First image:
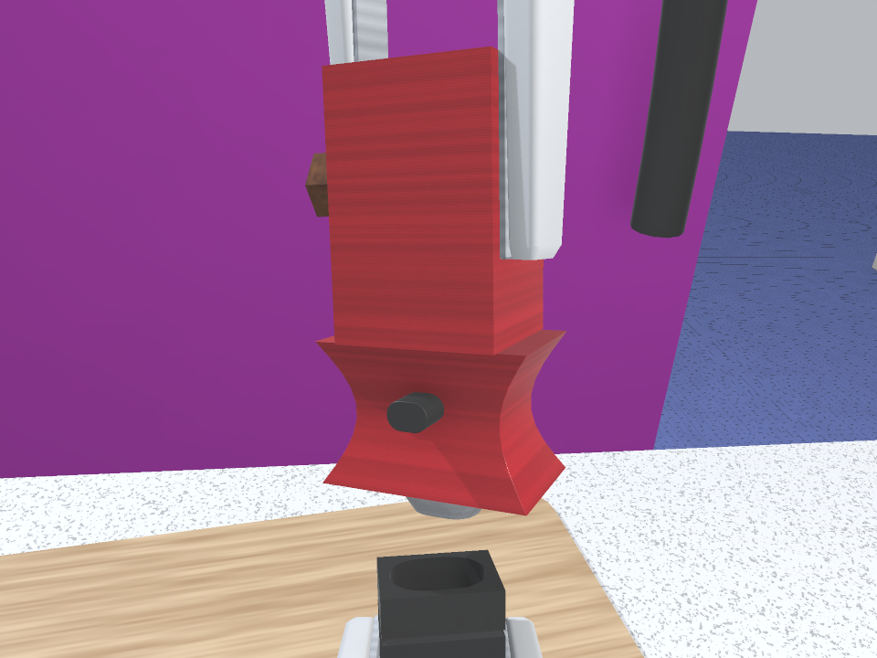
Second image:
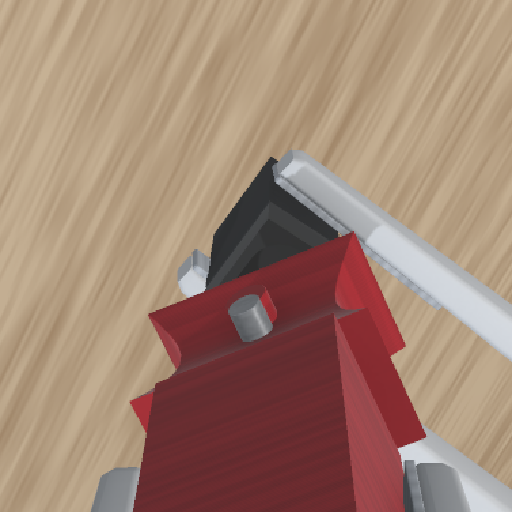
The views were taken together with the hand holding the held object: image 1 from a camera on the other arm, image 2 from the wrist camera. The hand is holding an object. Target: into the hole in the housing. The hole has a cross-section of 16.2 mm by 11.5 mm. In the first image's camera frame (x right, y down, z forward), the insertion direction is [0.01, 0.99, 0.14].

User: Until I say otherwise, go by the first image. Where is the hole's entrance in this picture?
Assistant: [437, 573]
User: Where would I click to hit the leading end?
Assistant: [447, 507]
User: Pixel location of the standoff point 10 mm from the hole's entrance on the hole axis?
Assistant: [436, 515]
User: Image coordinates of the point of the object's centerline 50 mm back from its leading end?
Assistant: [440, 197]
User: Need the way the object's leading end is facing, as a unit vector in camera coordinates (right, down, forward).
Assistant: [0.02, 0.98, 0.17]
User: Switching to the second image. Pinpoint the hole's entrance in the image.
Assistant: [271, 287]
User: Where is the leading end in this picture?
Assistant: [277, 311]
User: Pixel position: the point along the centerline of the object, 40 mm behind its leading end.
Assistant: [279, 474]
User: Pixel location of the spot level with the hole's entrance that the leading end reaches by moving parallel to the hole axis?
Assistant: [277, 280]
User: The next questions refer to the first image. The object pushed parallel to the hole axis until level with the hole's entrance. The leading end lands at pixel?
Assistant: [448, 572]
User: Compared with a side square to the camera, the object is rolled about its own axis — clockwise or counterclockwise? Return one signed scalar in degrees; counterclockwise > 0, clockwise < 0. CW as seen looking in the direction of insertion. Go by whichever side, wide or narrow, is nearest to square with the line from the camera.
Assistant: -25
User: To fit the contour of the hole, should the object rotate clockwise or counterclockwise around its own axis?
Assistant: counterclockwise
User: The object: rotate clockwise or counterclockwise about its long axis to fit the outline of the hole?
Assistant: counterclockwise
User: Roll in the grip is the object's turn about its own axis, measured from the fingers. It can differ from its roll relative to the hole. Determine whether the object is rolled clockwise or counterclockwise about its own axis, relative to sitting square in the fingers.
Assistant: counterclockwise
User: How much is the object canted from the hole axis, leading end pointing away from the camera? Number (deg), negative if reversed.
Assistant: 2
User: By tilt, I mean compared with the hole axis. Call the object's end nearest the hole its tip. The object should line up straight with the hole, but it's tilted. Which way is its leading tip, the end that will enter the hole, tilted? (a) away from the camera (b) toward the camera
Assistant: a
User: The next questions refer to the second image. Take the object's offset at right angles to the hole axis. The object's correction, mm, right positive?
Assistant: -1.0 mm
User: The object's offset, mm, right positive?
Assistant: 1.0 mm
